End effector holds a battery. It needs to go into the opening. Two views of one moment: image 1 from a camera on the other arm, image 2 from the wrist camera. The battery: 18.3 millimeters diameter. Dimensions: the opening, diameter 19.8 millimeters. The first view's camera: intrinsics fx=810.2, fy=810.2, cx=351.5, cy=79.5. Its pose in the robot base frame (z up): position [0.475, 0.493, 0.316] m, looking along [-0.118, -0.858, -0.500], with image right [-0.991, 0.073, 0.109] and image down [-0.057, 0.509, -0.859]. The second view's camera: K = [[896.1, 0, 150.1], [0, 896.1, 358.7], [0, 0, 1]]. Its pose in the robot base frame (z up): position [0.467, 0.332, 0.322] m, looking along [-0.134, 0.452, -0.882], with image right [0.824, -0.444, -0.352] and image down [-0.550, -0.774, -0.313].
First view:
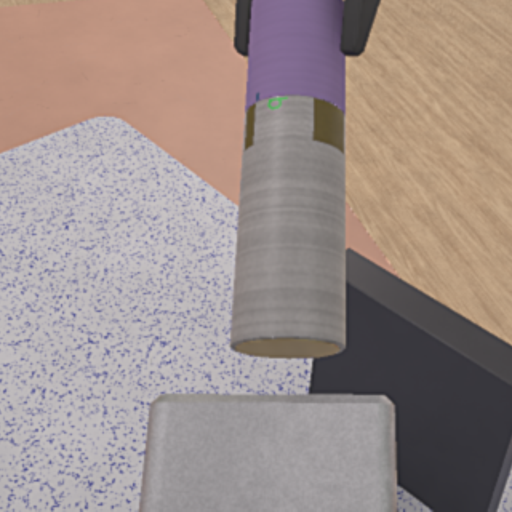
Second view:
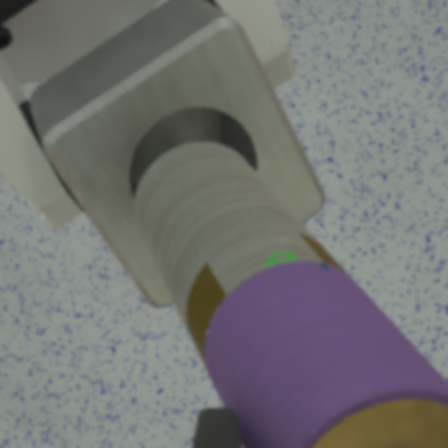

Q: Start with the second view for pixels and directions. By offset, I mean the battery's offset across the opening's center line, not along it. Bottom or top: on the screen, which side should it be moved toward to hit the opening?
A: top

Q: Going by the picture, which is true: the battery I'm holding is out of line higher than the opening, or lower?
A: lower

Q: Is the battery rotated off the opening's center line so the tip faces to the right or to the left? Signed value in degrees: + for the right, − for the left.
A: 0

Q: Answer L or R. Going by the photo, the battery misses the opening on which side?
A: L

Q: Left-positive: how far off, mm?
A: 1.8 mm
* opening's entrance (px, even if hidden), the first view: (270, 407)
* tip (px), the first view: (287, 349)
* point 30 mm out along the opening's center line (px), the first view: (278, 218)
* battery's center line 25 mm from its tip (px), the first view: (292, 199)
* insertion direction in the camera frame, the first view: [0.01, 0.88, -0.47]
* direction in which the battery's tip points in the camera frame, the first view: [0.00, 0.88, -0.47]
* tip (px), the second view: (196, 203)
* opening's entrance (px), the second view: (194, 173)
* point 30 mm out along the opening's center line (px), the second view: (252, 252)
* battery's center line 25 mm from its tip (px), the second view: (246, 277)
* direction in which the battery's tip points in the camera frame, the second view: [-0.20, -0.50, 0.84]
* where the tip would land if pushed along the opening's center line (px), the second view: (182, 183)
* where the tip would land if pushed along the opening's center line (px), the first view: (285, 408)

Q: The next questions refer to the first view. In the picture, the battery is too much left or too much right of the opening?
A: Too much right
